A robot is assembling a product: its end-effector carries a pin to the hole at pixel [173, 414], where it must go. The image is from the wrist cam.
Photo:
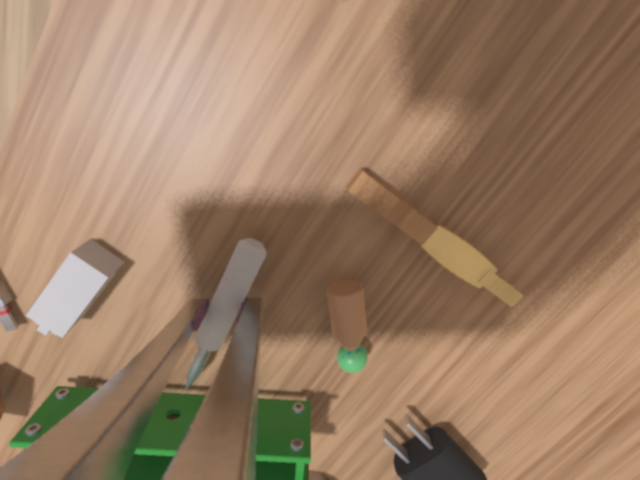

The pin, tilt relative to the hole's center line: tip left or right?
Left
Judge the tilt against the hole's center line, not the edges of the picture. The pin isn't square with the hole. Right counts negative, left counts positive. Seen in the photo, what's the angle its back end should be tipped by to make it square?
20.6°
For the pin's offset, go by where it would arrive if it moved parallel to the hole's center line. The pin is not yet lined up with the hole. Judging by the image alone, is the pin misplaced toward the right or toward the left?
Toward the right
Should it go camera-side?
Yes.
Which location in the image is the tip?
[186, 388]
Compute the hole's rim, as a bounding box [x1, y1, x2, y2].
[165, 408, 181, 419]
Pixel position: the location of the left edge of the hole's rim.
[165, 415]
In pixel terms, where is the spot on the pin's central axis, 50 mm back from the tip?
[232, 291]
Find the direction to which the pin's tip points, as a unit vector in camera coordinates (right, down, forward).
[-0.44, 0.84, 0.30]
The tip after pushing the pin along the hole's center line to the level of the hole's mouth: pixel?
[187, 401]
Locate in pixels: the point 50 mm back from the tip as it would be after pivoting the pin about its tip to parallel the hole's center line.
[183, 280]
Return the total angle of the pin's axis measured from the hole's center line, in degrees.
21.4°
